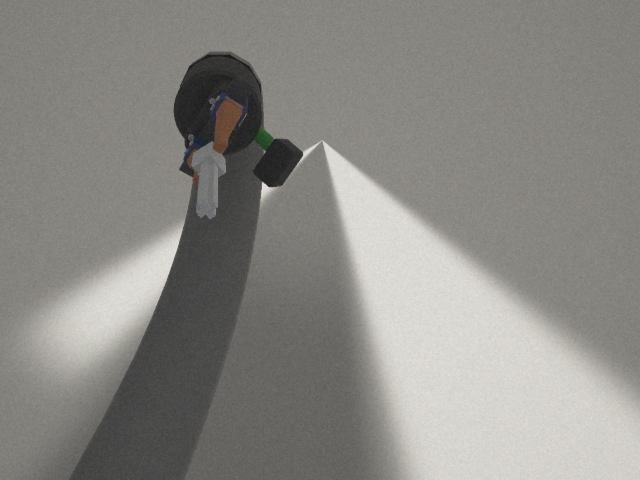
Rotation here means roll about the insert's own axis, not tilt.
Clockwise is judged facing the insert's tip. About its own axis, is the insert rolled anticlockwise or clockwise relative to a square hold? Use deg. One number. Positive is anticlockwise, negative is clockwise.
-25.8
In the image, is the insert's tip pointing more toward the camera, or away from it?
toward
